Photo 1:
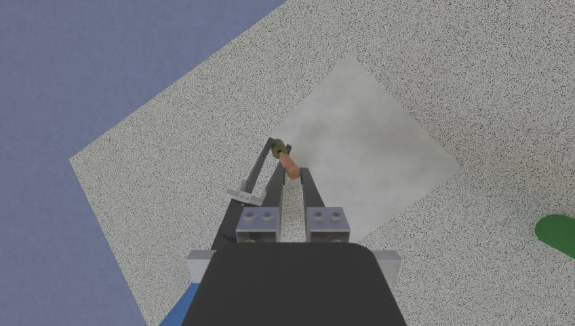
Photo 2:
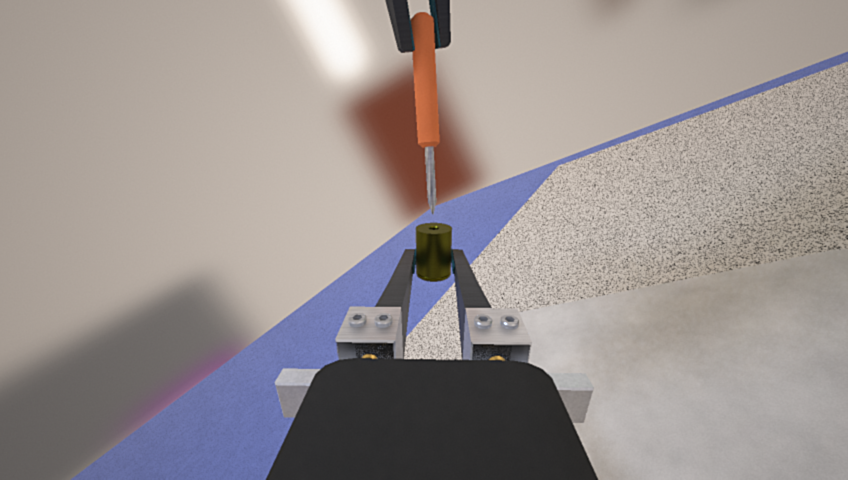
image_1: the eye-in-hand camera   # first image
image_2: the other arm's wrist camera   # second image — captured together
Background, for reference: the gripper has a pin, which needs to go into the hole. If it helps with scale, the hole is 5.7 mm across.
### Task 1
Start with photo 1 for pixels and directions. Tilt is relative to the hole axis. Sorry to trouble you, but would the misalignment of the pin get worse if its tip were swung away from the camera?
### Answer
Yes
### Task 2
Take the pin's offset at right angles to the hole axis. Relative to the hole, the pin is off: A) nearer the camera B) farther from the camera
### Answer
A
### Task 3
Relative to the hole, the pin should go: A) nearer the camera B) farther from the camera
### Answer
B
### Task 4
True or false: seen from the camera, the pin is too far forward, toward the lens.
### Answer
True
